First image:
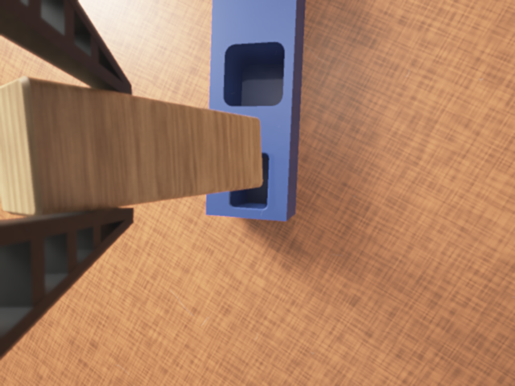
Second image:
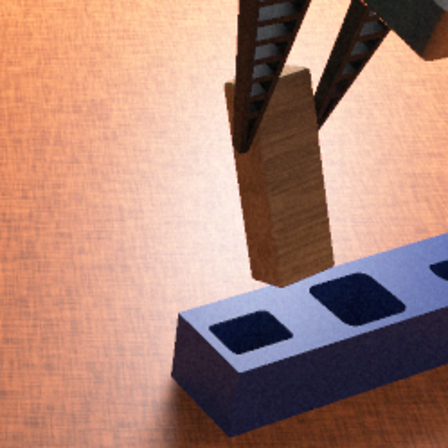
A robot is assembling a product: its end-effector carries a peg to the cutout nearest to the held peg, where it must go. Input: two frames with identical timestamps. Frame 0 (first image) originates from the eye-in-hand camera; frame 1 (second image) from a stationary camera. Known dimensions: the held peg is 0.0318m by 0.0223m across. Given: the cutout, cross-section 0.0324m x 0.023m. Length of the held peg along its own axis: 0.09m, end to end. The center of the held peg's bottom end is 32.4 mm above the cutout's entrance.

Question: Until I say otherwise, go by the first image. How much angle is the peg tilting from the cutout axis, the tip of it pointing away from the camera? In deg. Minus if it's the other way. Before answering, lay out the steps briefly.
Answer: If it were straight, the peg would be seen about 18° from end-on
It's seen about 37° from end-on
Its back end leans 37 - 18 = 19° away from the camera, so its tip points toward the camera
Answer: -19
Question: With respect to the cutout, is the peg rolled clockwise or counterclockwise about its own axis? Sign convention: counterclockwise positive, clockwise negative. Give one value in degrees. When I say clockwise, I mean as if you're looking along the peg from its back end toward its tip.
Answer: +3
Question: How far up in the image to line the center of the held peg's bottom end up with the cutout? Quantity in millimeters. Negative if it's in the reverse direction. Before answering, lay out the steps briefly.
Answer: Tip at (243, 153), cutout at (249, 180)
Gap along the axis ≈ 32.4 mm
Pushed straight in, it lands at (260, 157)
Its miss has a component of 24.0 px up in the image
Scale that way ≈ 1.72 px/mm
Offset = 24.0 / 1.72 = 14.0 mm
Answer: -14.0
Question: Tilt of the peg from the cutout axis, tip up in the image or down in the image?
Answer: up
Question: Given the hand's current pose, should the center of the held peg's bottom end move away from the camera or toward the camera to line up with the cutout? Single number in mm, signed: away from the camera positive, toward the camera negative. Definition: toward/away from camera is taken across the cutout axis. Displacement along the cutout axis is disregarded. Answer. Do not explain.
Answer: +5.4
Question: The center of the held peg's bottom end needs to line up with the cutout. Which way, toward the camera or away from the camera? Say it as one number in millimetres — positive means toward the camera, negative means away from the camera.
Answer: -5.4
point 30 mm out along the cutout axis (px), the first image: (231, 181)
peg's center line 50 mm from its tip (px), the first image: (155, 152)
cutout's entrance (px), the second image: (250, 331)
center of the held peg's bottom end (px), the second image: (293, 273)
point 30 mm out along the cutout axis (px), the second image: (259, 277)
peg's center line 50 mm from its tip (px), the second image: (278, 166)
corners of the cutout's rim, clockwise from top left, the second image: (207, 327), (265, 309), (294, 336), (235, 354)
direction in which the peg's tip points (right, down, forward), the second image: [0.20, 0.92, 0.35]
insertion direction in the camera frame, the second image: [-0.02, 0.80, 0.60]
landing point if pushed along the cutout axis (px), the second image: (283, 331)
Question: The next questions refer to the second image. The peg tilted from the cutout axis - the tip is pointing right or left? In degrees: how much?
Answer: right, 16 degrees
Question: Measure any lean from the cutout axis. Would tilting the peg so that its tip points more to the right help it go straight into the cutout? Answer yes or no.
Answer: no
